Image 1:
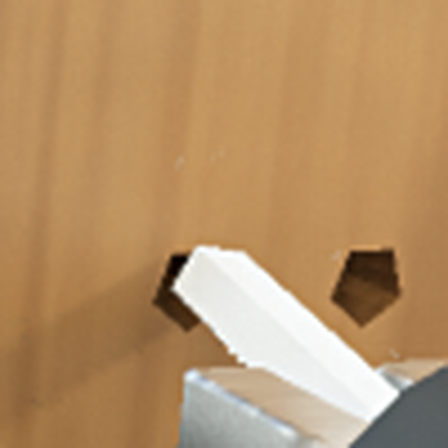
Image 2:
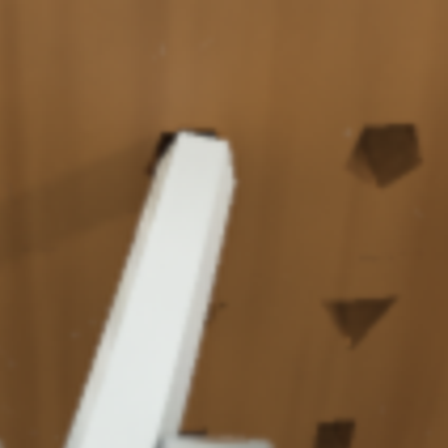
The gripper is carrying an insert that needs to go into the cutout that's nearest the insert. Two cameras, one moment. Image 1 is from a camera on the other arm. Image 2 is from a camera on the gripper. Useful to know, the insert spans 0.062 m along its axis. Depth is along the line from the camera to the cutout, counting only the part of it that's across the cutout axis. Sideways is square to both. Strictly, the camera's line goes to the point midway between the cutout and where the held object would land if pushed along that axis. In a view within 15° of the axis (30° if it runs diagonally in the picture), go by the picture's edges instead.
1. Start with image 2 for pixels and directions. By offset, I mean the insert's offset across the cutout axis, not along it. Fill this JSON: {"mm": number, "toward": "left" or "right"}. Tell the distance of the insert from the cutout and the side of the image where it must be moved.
{"mm": 1, "toward": "left"}
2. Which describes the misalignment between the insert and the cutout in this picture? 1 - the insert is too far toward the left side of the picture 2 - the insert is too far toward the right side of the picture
2
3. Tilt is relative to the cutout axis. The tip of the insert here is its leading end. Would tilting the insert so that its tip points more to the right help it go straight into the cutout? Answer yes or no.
no
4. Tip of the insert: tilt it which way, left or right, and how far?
14° to the left
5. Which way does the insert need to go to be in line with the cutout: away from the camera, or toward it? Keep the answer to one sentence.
It needs to go away from the camera.
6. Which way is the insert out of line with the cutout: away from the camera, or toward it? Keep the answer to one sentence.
It is out of line toward the camera.
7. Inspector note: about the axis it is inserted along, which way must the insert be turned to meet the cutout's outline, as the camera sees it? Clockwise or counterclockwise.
counterclockwise
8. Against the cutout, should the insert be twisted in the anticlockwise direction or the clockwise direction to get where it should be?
anticlockwise
